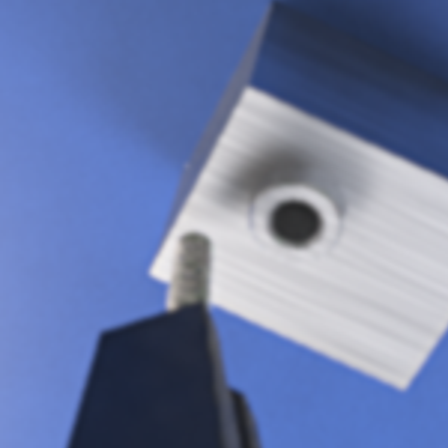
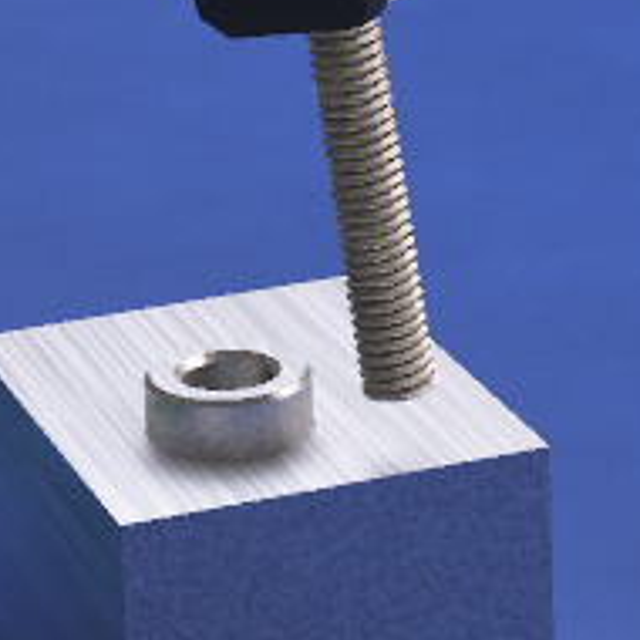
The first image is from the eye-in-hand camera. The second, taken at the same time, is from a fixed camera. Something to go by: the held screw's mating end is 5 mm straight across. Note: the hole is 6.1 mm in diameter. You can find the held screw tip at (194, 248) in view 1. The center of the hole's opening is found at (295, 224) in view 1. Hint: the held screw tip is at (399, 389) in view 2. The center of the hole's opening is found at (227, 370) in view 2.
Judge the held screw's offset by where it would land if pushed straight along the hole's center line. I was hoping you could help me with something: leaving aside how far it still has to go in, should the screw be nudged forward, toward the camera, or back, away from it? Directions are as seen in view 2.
back
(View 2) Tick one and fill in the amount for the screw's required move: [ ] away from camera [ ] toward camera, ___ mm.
Away from camera, 5.8 mm
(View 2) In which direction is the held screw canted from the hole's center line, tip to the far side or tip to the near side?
Near side
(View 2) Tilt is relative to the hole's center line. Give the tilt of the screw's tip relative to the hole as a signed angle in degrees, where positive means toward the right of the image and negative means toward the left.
+6.7°
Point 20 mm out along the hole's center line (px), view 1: (275, 320)
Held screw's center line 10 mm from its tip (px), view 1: (190, 291)
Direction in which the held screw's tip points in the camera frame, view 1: [0.05, -0.54, 0.84]
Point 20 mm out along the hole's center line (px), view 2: (214, 82)
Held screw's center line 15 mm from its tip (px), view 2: (365, 170)
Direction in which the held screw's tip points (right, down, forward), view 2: [0.15, 0.97, 0.21]
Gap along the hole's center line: 0.0004 m
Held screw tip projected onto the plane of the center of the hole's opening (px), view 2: (399, 395)
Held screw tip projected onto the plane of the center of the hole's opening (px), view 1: (195, 246)
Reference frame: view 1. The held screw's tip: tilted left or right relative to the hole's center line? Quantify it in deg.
5.6° left
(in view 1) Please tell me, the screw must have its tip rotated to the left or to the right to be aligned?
To the right.
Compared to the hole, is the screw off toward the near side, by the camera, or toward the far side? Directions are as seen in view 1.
Toward the far side, 6.4 mm.
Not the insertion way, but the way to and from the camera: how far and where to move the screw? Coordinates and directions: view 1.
6.4 mm closer to the camera
